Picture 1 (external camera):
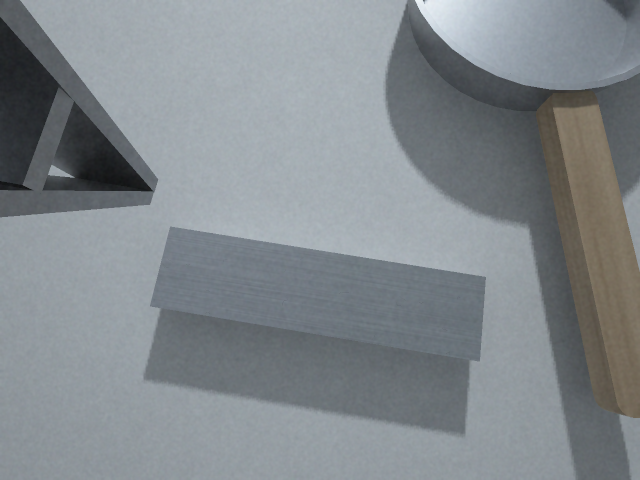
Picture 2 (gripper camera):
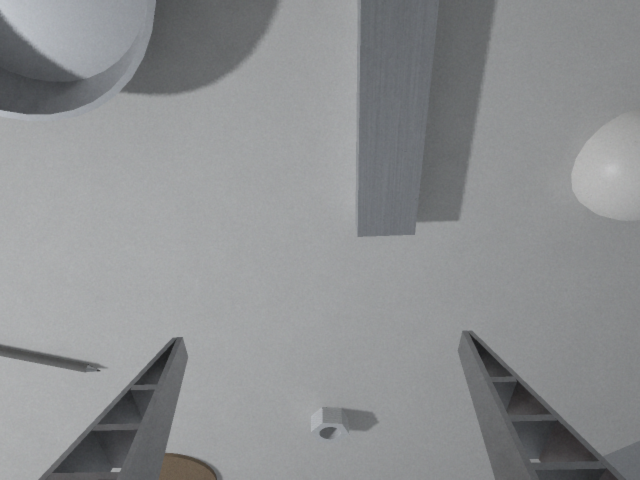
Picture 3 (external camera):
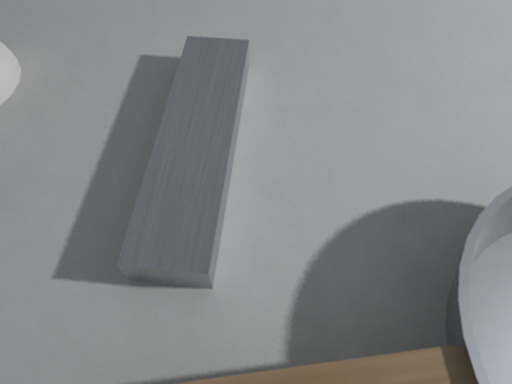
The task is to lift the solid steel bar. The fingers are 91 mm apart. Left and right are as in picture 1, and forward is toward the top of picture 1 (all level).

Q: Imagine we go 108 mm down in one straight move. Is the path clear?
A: Yes
